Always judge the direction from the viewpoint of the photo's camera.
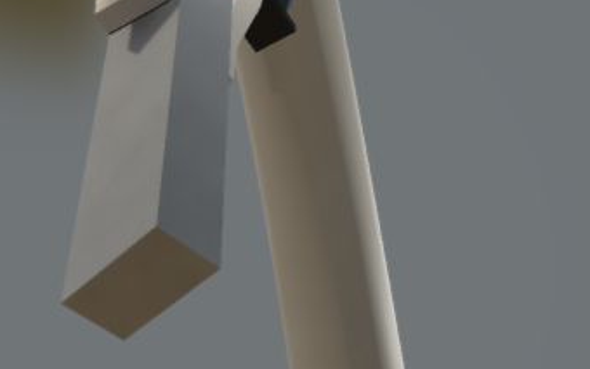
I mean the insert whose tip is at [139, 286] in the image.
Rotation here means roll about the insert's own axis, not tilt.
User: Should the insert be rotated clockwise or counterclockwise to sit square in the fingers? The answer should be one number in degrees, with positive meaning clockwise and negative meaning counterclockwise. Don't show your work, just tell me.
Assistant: +14.4
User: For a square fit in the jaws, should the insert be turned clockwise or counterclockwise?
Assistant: Clockwise
